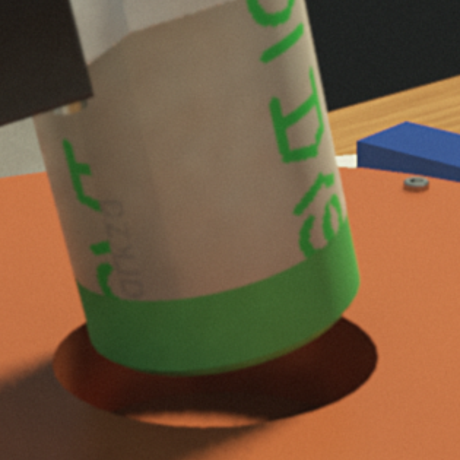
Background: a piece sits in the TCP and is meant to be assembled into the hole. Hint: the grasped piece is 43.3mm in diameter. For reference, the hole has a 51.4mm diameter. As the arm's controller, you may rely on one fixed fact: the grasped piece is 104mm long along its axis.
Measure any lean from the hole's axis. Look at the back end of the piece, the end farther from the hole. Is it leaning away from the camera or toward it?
Toward it

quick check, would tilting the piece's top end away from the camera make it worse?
no

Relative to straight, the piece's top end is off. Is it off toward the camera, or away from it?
toward

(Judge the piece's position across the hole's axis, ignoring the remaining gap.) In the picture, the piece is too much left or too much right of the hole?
Too much right

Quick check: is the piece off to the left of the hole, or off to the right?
It's off to the right.

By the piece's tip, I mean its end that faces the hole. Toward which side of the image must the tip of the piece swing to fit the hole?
Left
